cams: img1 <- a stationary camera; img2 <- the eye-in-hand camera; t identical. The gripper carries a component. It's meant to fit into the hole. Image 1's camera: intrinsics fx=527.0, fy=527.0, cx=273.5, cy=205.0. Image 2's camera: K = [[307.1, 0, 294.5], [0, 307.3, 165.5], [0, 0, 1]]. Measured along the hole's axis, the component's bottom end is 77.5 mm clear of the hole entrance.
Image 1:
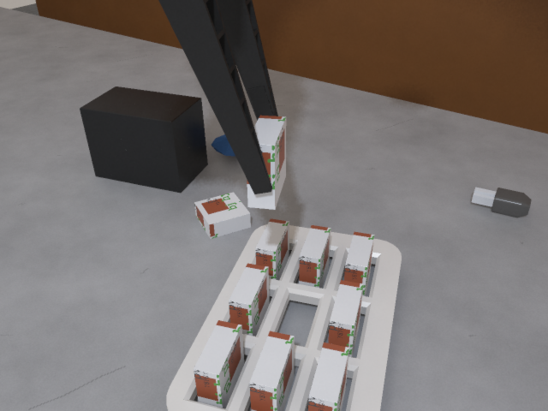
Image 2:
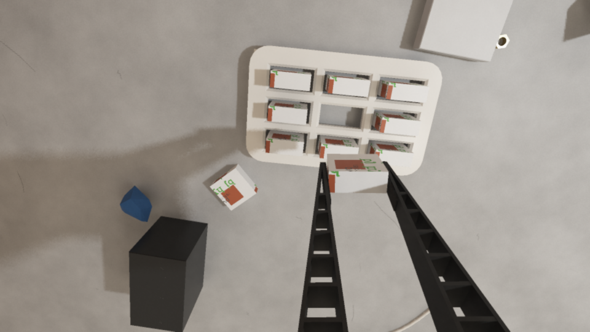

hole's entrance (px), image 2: (341, 117)
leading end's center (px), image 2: (351, 163)
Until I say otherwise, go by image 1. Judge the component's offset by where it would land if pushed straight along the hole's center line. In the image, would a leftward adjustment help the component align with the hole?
No
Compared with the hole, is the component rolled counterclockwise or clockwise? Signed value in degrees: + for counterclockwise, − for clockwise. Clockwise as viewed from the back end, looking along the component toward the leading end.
6.3
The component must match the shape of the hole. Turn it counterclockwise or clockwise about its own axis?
clockwise
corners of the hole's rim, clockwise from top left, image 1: (289, 290), (320, 296), (305, 344), (271, 337)
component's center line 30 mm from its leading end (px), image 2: (357, 181)
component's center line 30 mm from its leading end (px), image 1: (267, 132)
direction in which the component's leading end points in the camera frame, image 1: [0.01, 0.85, 0.53]
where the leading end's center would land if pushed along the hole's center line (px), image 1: (270, 310)
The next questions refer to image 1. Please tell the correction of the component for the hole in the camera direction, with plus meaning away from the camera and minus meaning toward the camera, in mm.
-4.2 mm
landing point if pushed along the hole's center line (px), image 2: (338, 134)
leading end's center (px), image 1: (267, 191)
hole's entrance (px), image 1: (296, 315)
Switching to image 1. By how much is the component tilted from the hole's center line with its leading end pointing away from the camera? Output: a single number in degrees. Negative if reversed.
-2.0
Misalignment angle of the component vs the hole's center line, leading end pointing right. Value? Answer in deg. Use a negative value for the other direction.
-0.5
